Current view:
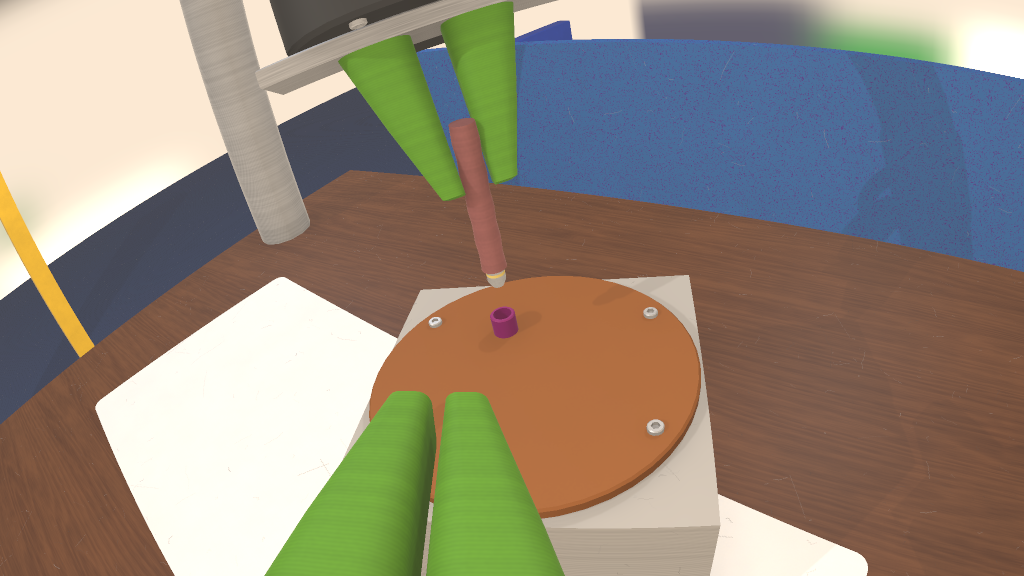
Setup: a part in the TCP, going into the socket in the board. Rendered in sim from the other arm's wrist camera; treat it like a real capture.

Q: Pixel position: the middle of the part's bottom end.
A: [498, 284]
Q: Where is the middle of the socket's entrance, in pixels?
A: [502, 313]
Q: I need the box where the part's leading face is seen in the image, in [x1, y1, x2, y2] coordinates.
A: [492, 280, 504, 287]
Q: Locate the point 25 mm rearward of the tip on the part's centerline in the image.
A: [483, 219]
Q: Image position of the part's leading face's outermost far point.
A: [497, 281]
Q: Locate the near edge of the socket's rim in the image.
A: [503, 318]
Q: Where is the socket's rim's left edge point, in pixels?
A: [493, 315]
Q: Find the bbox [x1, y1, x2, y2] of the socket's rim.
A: [493, 307, 511, 319]
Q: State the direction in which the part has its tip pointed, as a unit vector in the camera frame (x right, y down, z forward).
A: [0.17, 0.81, 0.56]
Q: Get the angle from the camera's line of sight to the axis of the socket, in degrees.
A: 54
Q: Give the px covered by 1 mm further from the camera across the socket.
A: 1.6
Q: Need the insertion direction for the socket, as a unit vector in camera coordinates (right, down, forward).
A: [0.17, 0.81, 0.56]
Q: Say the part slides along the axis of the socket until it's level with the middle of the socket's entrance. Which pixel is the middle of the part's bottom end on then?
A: [508, 329]
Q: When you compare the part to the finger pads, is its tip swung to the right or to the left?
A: Left
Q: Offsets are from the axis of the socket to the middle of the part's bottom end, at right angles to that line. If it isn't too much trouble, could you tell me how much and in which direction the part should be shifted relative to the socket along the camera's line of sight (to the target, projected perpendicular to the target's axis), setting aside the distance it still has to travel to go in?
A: 10.3 mm away from the camera
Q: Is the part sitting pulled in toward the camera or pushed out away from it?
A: Pulled in toward the camera, 10.3 mm.
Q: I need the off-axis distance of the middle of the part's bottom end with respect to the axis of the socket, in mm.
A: 10.4
